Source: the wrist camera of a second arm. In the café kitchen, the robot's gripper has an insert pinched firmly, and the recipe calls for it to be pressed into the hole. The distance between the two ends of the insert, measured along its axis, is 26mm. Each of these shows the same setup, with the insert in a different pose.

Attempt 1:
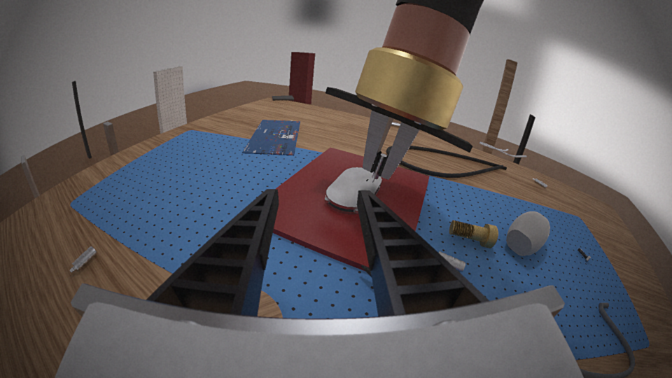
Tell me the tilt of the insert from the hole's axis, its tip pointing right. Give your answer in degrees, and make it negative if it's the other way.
-10.0
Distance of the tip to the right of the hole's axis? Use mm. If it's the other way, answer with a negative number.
5.3
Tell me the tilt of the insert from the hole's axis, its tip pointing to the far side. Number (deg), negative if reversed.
-8.7

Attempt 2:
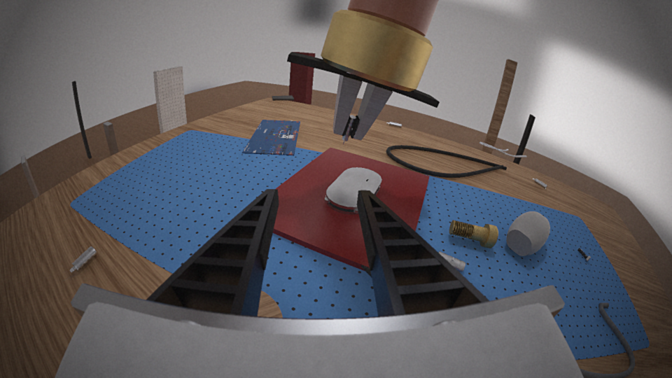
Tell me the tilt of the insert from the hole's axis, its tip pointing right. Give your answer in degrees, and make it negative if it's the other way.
-11.0
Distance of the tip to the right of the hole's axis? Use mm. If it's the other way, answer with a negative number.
-25.5
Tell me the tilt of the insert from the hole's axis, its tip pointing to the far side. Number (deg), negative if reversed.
0.5

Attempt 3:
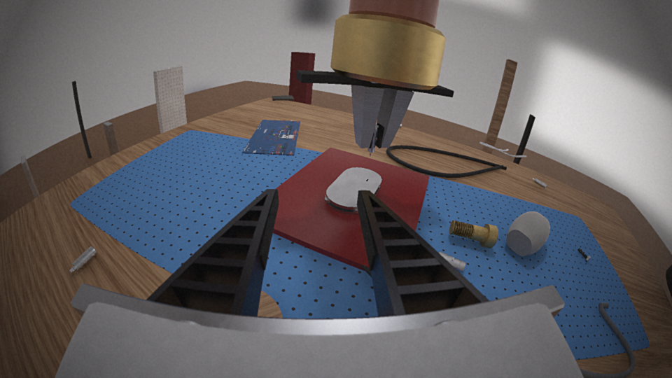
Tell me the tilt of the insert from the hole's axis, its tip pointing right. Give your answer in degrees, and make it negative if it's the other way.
0.0
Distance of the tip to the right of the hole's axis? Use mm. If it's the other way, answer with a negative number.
-1.5
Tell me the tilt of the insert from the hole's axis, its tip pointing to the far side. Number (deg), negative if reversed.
0.0

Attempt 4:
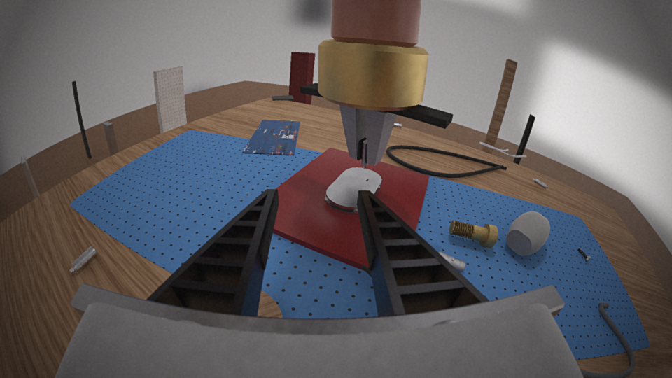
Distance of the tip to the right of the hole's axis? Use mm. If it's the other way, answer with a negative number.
-4.1

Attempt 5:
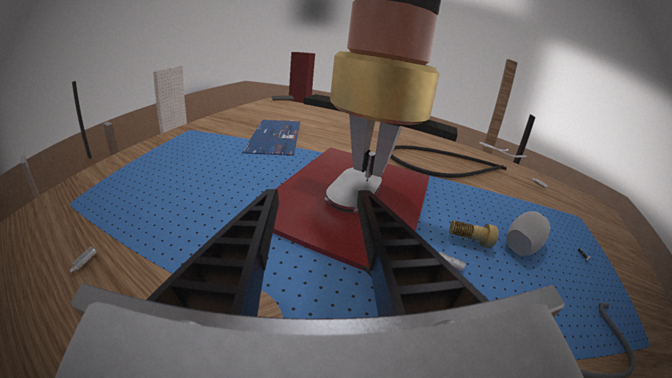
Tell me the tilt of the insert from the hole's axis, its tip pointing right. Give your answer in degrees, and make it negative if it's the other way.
0.0
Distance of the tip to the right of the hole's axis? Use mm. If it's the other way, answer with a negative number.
0.0
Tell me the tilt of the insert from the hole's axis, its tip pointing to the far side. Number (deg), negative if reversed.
0.0
